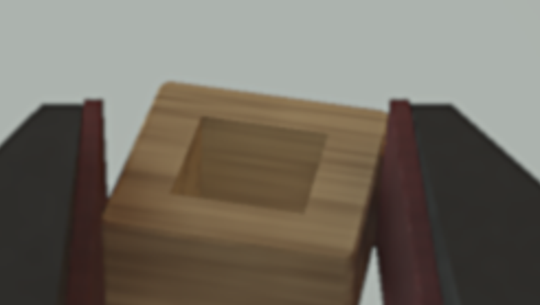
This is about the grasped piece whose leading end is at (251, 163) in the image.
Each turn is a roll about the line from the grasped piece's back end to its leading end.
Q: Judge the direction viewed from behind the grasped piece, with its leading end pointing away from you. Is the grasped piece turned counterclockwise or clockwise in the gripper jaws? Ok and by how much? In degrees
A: Counterclockwise, 14°

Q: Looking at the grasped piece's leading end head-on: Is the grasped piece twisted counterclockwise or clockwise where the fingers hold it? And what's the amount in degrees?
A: Clockwise, 14°

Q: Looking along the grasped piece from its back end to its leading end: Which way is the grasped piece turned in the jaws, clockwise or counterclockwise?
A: Counterclockwise
